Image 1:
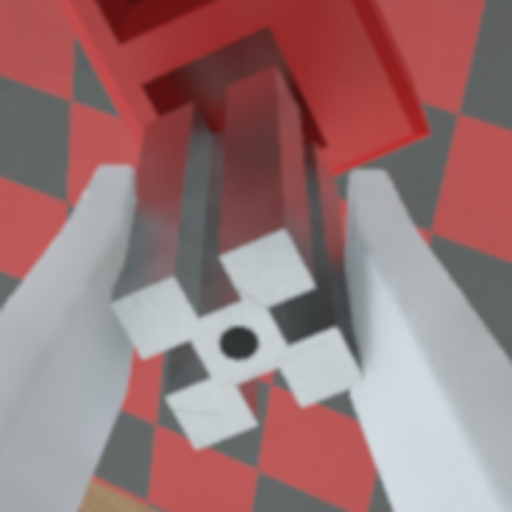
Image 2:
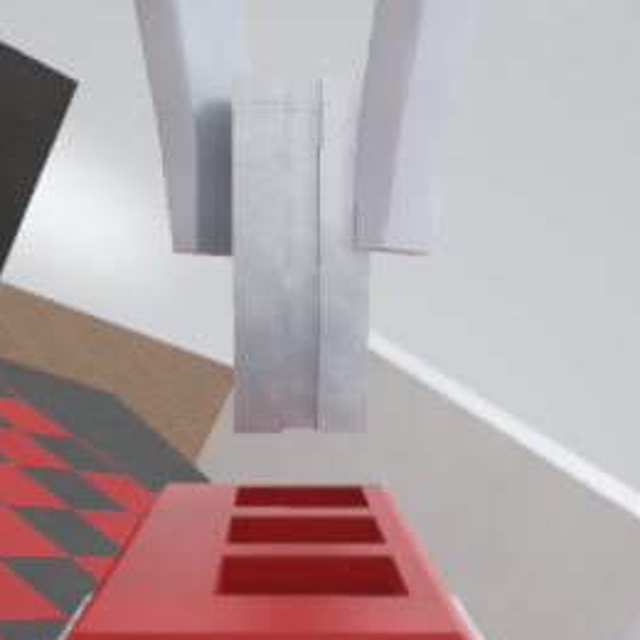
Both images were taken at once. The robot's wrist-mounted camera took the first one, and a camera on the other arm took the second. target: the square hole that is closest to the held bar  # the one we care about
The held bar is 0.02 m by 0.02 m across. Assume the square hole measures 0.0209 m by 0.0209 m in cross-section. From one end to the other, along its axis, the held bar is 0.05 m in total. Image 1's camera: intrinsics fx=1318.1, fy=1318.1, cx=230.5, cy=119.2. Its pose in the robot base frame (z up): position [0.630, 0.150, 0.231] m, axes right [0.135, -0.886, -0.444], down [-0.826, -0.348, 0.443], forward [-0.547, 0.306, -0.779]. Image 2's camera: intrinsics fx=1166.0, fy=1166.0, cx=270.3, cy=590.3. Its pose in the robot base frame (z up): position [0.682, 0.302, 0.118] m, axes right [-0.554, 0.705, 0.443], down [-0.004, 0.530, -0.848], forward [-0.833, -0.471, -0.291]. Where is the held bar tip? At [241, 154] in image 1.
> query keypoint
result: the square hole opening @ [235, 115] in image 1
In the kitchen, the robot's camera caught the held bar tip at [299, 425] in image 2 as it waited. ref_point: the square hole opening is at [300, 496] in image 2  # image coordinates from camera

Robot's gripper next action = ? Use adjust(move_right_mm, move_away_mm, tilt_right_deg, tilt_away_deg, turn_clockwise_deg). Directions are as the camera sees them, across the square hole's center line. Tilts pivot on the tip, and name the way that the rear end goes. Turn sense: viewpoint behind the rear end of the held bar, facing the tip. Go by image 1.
adjust(-1.1, -1.5, 0, 0, 0)
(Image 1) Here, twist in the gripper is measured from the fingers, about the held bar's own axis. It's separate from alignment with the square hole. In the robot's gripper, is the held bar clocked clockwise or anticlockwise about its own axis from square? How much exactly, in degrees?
Anticlockwise, 27 deg
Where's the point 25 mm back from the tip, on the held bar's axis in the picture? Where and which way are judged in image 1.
[240, 234]
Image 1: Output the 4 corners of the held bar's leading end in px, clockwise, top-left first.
[145, 123], [276, 64], [336, 185], [209, 239]
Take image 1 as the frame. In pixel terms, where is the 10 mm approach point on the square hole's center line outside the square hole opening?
[234, 141]
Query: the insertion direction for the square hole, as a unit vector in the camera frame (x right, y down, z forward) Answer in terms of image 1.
[0.01, -0.37, 0.93]
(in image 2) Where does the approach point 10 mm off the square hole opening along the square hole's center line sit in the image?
[301, 433]
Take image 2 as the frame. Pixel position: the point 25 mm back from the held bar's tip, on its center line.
[300, 262]
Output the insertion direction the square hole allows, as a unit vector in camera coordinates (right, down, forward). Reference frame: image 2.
[0.00, 0.97, 0.24]
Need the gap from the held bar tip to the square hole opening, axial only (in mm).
11.0 mm
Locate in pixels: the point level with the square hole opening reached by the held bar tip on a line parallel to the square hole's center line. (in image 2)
[298, 494]
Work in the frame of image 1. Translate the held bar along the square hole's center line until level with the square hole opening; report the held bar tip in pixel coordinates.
[242, 125]
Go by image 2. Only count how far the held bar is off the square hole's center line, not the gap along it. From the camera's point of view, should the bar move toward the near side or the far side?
Toward the near side.
